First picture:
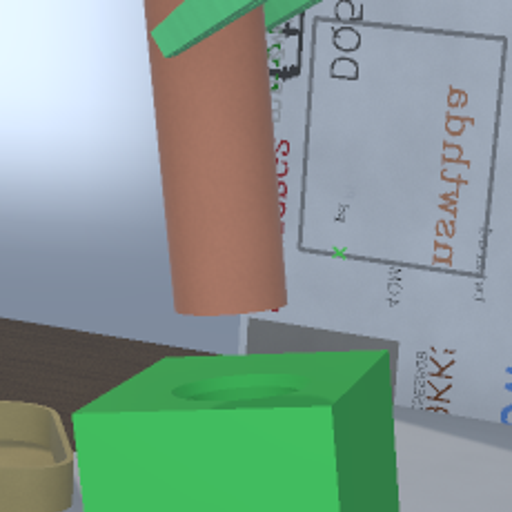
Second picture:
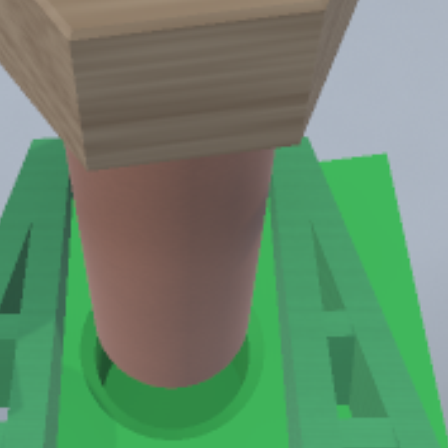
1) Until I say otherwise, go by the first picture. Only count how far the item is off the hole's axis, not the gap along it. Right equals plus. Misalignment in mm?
-1 mm
